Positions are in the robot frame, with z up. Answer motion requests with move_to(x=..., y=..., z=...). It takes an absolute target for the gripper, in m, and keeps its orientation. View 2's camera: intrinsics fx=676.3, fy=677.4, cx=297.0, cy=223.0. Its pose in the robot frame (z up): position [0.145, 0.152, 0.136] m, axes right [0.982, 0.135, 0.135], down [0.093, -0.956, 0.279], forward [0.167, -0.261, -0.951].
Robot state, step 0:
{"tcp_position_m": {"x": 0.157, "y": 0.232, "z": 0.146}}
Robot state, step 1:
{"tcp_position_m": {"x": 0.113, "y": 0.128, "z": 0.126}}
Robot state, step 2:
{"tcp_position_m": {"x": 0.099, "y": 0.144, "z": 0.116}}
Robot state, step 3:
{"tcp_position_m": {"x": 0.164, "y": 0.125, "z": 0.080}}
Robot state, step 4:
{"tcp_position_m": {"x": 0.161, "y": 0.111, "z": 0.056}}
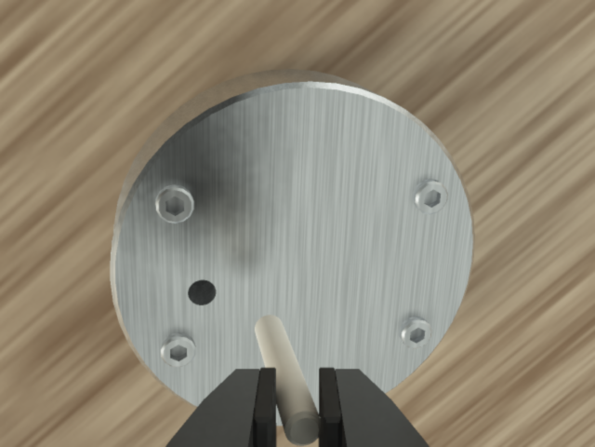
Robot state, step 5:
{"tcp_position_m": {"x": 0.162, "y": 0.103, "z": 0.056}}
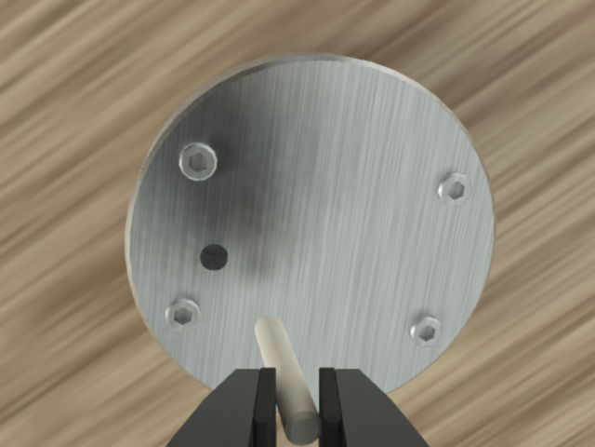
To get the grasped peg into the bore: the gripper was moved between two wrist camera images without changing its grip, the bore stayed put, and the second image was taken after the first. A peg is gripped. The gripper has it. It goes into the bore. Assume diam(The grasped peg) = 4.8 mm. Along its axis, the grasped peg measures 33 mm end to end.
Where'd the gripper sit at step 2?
{"x": 0.099, "y": 0.144, "z": 0.116}

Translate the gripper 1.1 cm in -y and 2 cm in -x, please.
move_to(x=0.142, y=0.092, z=0.056)
